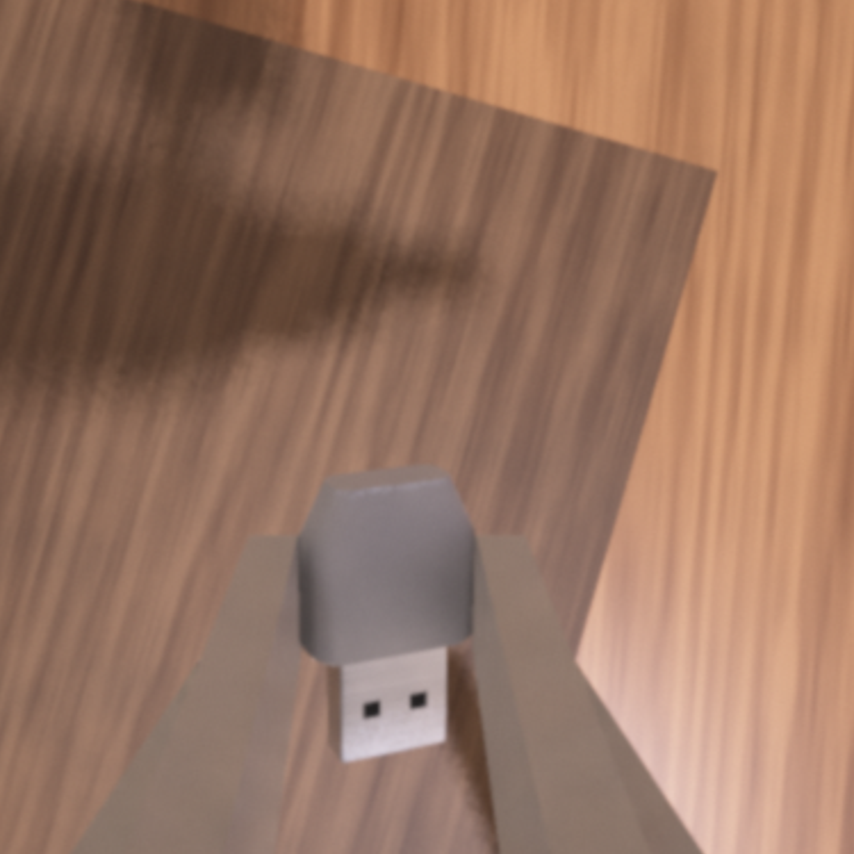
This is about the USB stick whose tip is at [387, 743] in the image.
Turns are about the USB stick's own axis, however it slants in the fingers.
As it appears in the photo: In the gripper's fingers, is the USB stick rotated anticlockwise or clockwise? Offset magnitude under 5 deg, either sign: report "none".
Anticlockwise
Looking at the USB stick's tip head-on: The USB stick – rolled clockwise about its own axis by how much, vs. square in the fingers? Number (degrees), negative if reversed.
+23
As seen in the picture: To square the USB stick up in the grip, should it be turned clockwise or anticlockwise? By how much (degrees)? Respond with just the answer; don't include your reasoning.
Clockwise, 23 deg
